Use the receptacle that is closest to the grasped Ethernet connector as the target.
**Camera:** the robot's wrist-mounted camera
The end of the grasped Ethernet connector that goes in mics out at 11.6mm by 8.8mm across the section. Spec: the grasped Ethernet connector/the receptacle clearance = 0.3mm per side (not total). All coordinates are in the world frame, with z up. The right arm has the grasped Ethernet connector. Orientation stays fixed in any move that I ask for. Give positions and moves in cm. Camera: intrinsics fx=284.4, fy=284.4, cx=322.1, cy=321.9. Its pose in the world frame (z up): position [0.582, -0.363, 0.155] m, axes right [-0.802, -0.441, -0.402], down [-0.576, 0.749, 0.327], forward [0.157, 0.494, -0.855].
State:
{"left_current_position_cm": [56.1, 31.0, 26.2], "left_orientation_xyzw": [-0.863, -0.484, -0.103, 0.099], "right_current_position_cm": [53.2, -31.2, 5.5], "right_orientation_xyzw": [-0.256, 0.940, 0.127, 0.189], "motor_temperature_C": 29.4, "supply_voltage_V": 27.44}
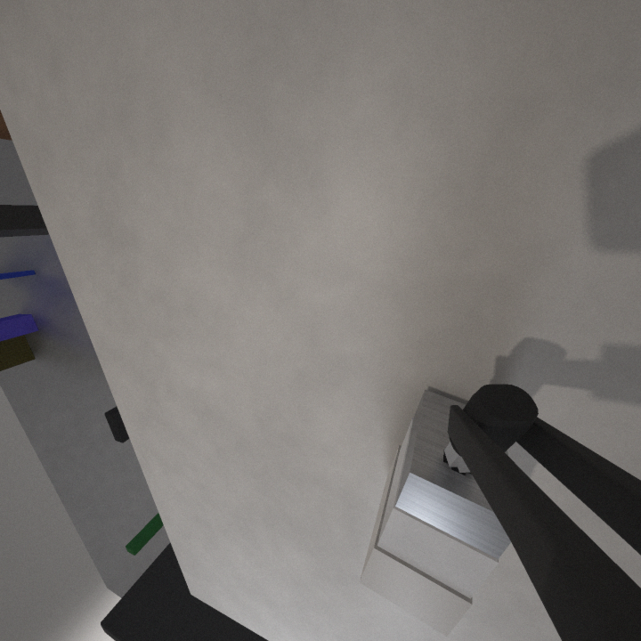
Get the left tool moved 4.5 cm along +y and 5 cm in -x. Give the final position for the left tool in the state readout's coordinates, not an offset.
[51.1, 35.5, 26.2]
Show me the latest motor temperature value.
29.4 C
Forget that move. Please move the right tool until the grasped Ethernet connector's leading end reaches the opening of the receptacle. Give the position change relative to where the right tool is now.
[-0.1, 0.2, 0.0]
